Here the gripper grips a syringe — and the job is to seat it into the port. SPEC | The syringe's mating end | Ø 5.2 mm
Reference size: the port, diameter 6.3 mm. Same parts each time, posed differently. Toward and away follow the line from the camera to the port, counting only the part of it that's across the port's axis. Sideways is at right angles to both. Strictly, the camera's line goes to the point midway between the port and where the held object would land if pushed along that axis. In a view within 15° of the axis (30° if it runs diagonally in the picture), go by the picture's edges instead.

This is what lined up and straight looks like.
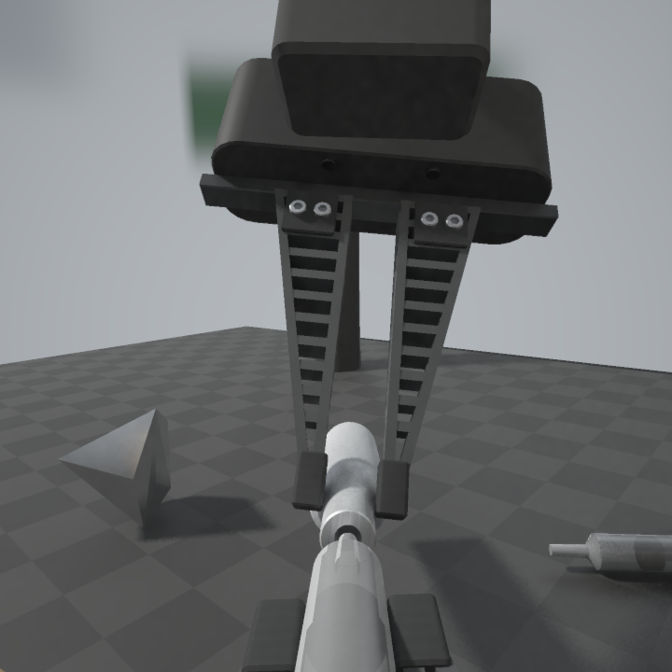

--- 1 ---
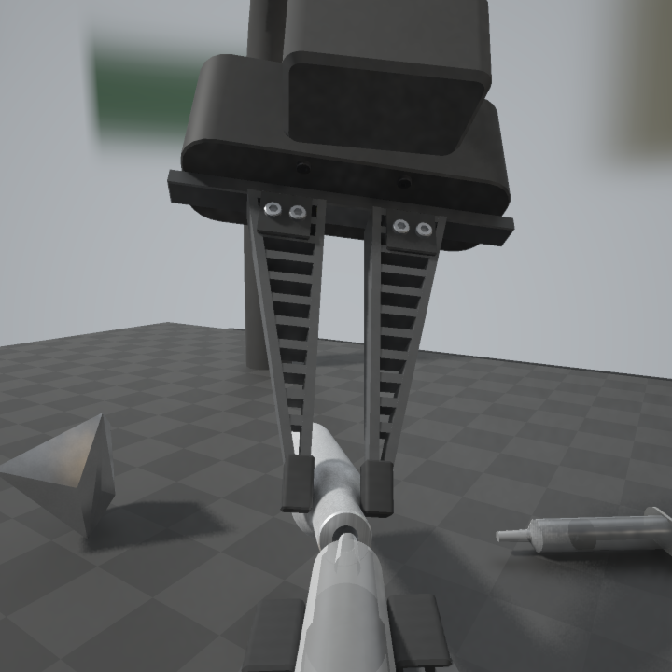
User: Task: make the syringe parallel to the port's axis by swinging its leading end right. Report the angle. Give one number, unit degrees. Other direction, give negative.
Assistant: -8

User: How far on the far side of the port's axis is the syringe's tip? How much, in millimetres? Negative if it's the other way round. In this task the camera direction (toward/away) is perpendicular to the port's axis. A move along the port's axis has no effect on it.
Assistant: -1

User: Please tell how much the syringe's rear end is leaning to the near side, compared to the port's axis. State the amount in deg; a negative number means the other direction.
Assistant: +4
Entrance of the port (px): (345, 539)

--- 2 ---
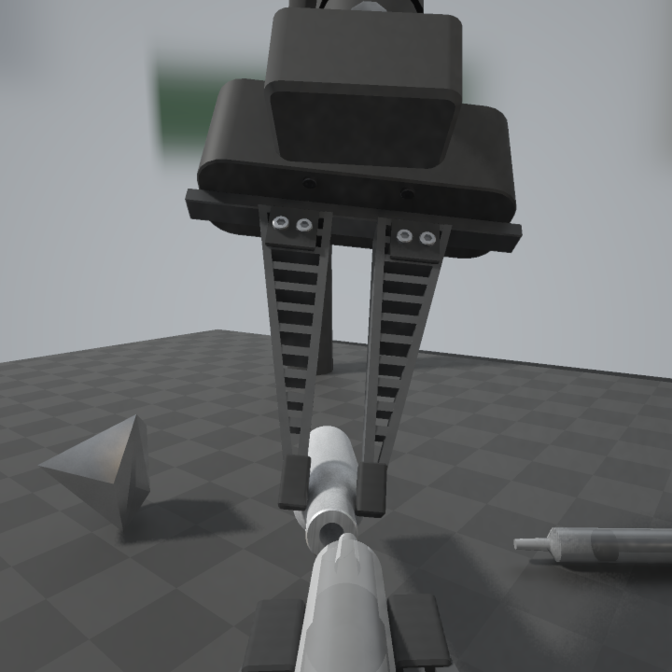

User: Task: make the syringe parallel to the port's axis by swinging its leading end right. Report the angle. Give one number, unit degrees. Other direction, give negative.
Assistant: -3

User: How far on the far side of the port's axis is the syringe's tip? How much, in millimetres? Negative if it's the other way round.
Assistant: -2
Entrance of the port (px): (331, 535)

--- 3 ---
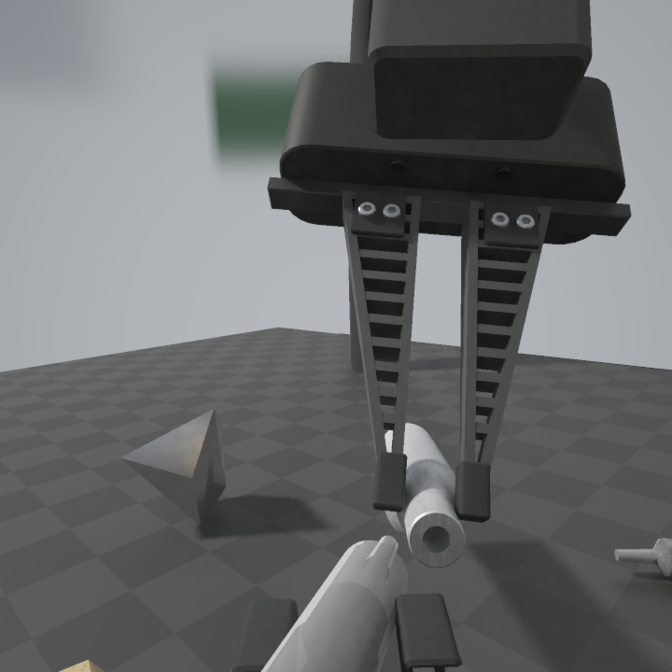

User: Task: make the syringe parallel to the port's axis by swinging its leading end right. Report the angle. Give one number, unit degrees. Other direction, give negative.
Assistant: -11

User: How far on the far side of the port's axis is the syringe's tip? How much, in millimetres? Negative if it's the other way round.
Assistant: -2

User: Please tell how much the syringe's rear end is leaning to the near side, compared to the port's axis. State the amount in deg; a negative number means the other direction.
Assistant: +3
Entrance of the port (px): (436, 539)

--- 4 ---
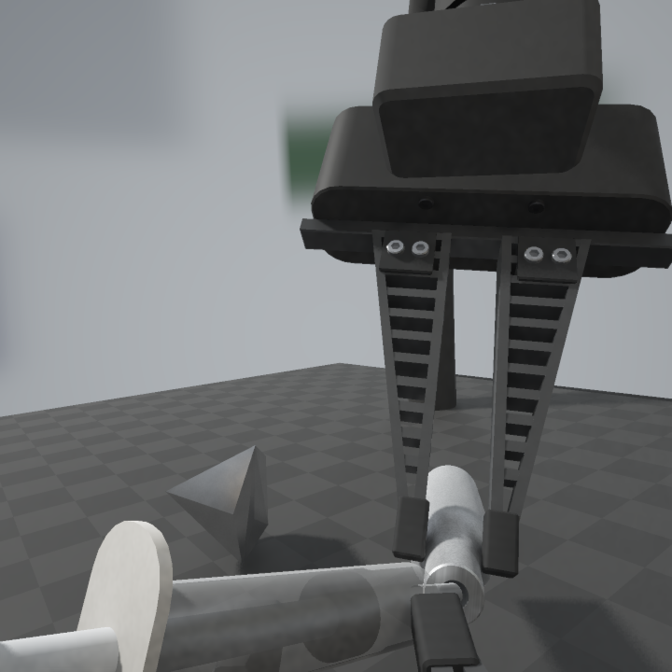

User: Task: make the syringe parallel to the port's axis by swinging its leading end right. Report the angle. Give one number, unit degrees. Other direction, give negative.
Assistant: -29

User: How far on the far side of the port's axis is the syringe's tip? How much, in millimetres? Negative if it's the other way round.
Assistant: -2

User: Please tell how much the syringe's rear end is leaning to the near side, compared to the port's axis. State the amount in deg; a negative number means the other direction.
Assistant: +14
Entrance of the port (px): (453, 595)

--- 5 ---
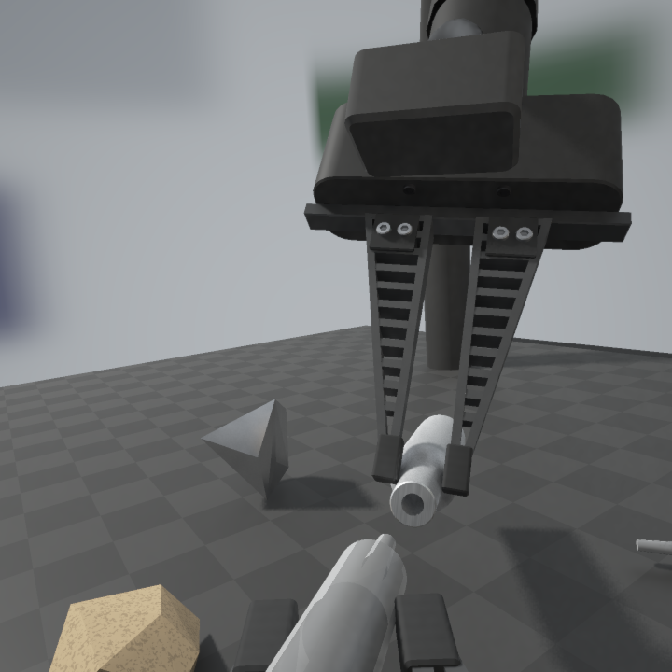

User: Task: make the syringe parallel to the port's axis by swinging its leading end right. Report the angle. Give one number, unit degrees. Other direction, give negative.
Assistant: 0

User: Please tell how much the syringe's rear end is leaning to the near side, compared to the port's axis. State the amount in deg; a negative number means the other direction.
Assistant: 0
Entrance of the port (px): (412, 504)
